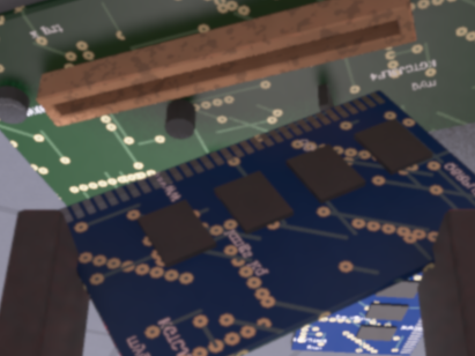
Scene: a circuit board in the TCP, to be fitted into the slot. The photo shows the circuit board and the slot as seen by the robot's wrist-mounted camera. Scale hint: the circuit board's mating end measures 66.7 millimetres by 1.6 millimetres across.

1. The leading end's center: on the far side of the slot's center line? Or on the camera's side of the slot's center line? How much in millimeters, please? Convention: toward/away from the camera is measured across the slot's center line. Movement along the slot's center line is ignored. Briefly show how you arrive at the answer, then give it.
Leading end at (225, 150), slot at (217, 72)
Gap along the axis ≈ 16.2 mm
Pushed straight in, it lands at (227, 85)
Its miss has a component of 12.3 px away from the camera
Scale that way ≈ 3.92 px/mm
Offset = 12.3 / 3.92 = 3.1 mm
=> 3.1 mm to the far side
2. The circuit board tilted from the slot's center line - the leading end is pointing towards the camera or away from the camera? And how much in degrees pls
13 degrees away
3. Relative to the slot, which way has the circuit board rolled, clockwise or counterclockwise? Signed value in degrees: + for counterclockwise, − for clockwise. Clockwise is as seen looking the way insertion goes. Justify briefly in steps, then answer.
Across its leading end, its midline runs from (55, 213) to (373, 94)
Matched to the slot, that would run from (76, 250) to (370, 51)
So it's rolled about 18° clockwise
=> -18
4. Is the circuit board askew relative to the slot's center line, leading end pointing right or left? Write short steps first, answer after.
Leading end at (225, 150)
30 mm back along its center line: (311, 255)
If it were straight, that would be at (219, 293)
The difference has a component of 88.9 px right
At about 6.31 px/mm, that's 88.9 / 6.31 = 14.1 mm
Its rear end leans asin(14.1 / 30) = 28° that way, so its leading end points left
=> left
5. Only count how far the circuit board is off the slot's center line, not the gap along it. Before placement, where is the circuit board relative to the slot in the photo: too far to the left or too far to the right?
It's too far to the right.
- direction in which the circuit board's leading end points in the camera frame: [-0.47, -0.65, 0.60]
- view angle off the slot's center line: 43 degrees
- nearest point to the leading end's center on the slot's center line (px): (214, 137)
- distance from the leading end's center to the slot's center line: 3.8 mm
